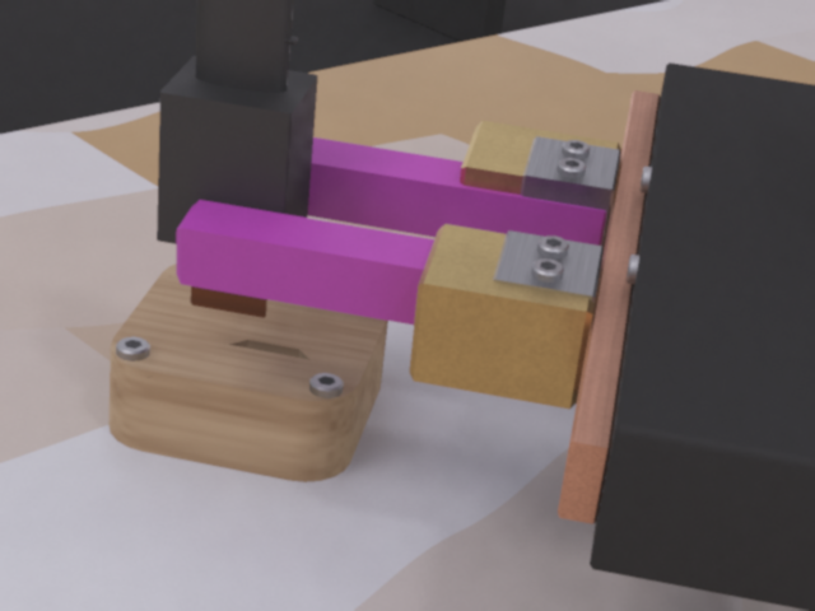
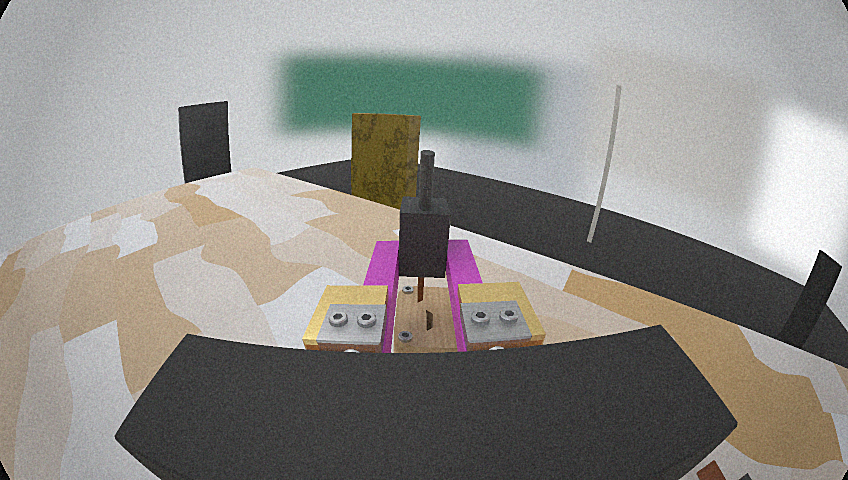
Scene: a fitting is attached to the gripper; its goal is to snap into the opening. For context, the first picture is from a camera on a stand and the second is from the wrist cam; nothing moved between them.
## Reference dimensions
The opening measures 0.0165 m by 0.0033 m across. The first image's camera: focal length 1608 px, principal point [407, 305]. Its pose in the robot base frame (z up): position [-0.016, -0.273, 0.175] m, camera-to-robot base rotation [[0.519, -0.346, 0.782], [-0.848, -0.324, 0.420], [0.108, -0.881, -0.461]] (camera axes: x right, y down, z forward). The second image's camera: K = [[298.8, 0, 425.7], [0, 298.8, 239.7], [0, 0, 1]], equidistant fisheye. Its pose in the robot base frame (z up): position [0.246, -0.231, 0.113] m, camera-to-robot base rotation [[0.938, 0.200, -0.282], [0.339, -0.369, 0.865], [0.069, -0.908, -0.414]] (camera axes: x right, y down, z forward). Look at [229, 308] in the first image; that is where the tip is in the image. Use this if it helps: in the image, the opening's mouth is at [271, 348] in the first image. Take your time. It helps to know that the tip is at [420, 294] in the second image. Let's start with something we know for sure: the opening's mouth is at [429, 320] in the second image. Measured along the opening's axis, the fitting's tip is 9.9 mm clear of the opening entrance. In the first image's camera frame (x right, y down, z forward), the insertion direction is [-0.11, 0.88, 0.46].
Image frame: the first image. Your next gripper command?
Move the fitting 8.6 mm right and 3.4 mm farther from the camera. Then slide it straight in.
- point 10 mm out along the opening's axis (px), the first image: [275, 303]
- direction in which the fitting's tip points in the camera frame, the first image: [-0.10, 0.87, 0.48]
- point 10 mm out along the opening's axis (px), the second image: [431, 304]
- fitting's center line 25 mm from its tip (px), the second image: [422, 249]
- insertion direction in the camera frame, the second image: [-0.07, 0.91, 0.41]
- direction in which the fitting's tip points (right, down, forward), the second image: [-0.05, 0.91, 0.41]
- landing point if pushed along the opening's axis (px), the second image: [419, 310]
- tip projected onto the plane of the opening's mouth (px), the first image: [227, 353]
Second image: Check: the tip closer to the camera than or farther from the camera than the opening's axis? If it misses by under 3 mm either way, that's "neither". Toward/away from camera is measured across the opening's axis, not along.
farther
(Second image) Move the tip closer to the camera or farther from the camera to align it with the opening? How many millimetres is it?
7.2 mm closer
